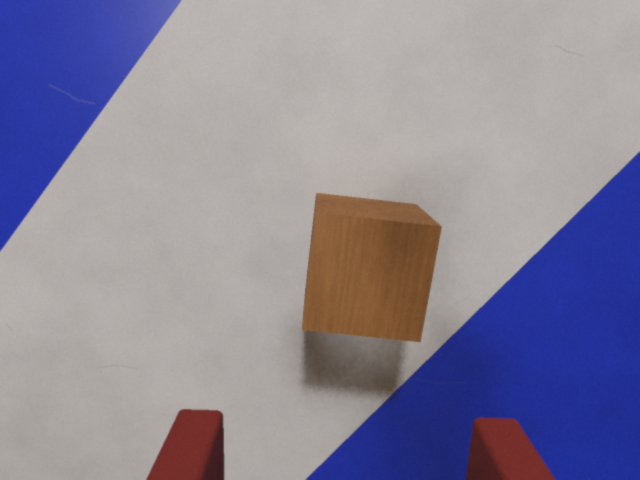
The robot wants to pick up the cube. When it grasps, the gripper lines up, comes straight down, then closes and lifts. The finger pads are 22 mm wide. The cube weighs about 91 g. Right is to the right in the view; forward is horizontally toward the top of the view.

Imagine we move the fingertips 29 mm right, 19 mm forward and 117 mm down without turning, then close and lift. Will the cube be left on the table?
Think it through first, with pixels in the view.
Open fingertips: (327, 253) and (456, 257)
Their height above the table: 21 mm
Way in: a finger hits the cube at (310, 250).
Answer: Yes

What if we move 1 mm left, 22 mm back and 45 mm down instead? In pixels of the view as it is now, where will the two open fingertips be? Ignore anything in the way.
(248, 414) and (421, 419)

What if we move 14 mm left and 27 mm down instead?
(199, 387) and (399, 392)

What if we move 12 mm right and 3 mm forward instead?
(269, 435) and (513, 442)

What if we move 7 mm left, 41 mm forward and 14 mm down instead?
(202, 279) and (438, 286)
